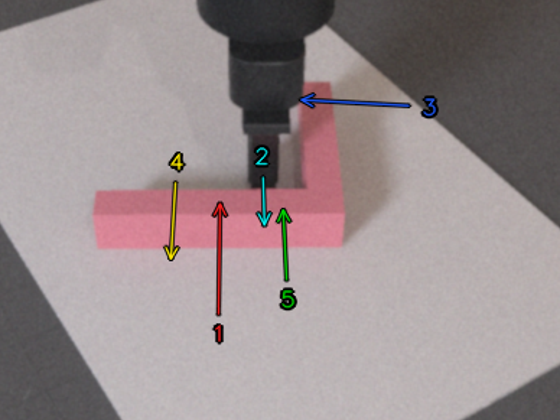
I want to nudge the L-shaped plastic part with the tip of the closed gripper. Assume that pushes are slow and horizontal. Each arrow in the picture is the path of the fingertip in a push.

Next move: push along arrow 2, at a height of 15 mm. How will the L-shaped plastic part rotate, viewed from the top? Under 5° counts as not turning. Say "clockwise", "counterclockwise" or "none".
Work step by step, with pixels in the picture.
The push goes from (263, 177) to (264, 224).
In the picture, it goes mostly down.
The center of mass is at (262, 188).
The push's line passes through the center of mass.
Pushing down, through the center of mass, slides it with almost no turn.
Answer: none
